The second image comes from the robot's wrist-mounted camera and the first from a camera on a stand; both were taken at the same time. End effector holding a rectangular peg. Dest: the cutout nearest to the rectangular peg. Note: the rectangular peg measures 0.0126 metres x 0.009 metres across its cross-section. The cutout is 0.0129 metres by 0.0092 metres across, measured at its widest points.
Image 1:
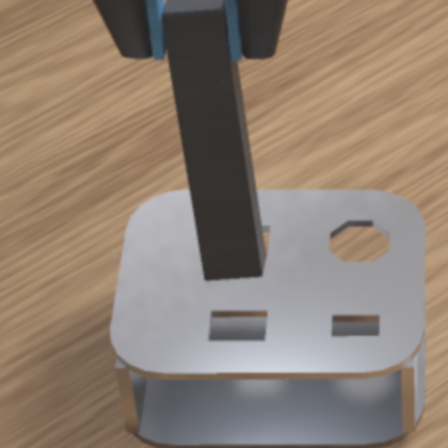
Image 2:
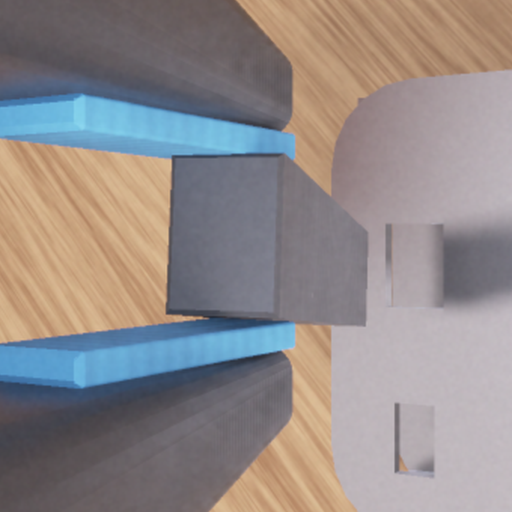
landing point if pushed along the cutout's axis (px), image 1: [242, 336]
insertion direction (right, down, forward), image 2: [0.52, 0.00, 0.85]
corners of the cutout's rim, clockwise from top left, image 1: [210, 310], [267, 310], [265, 341], [207, 341]
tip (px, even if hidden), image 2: [334, 278]
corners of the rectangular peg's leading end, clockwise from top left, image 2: [305, 235], [365, 235], [363, 323], [303, 321]
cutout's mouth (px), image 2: [414, 265]
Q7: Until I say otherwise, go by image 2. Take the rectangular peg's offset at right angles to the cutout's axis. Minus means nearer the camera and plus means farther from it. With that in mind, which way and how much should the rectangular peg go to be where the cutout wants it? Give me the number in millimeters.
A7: -3.2 mm
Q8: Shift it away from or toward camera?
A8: Toward
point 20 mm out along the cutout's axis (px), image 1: [231, 264]
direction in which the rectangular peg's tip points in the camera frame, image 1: [0.07, 0.89, 0.45]
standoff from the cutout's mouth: 21.6 mm
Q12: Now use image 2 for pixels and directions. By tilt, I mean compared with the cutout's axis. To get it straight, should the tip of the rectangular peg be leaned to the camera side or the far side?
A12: Lean it 17.8° to the camera side.
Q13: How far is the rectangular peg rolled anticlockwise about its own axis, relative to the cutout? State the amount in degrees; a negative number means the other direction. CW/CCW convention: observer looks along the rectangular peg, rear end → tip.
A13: 0.0
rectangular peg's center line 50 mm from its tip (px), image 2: [257, 247]
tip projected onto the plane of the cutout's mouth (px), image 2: [394, 274]
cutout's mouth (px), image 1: [237, 325]
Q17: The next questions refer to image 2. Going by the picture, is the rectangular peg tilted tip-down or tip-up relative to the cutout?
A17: tip-down
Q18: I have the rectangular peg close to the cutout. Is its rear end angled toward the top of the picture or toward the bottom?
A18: Top
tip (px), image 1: [235, 270]
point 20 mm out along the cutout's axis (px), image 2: [360, 268]
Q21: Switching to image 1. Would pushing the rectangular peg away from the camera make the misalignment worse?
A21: No
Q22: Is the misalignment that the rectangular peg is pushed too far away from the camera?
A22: No
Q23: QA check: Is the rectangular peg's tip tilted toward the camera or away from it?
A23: The tip is tilted 18.1° toward the camera.
